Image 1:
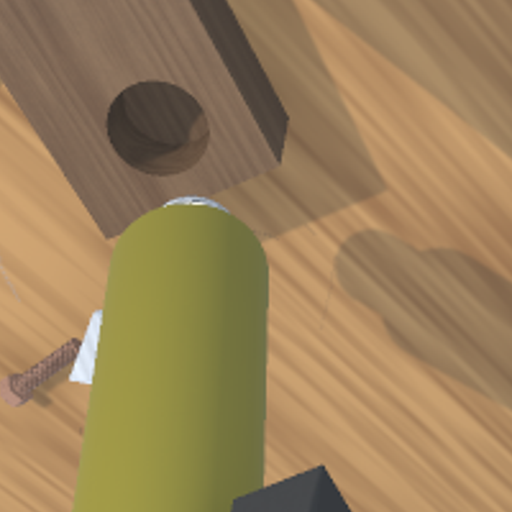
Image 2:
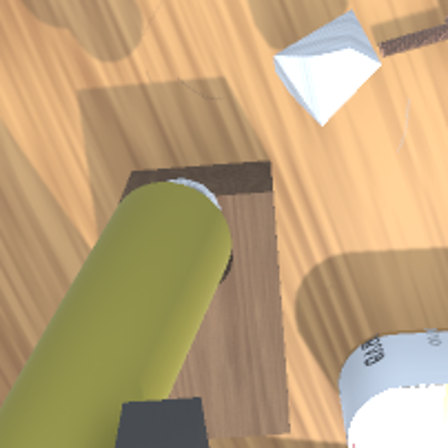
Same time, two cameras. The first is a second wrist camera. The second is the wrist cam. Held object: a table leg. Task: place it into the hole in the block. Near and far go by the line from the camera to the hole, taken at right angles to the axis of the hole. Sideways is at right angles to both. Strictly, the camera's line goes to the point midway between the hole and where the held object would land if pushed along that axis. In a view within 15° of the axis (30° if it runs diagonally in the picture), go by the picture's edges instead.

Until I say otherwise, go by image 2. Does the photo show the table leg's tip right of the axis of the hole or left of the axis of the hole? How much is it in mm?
4 mm left

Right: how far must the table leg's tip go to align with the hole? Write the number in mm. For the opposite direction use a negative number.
4

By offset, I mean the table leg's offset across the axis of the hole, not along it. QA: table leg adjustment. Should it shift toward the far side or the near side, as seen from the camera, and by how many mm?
Far side, 15 mm

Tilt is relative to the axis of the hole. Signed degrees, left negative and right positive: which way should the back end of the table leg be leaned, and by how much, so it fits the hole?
+6.9°

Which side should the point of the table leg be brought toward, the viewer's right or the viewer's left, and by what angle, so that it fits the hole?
The viewer's left, 6.9°

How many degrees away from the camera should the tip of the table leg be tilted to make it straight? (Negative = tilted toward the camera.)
2.4°
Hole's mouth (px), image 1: (158, 129)
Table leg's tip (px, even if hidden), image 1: (193, 238)
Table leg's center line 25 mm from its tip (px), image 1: (187, 308)
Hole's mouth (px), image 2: (194, 258)
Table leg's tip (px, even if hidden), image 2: (183, 213)
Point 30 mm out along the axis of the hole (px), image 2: (185, 320)
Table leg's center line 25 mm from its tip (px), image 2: (157, 264)
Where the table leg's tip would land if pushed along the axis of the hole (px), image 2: (187, 193)
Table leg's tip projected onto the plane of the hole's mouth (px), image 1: (203, 206)
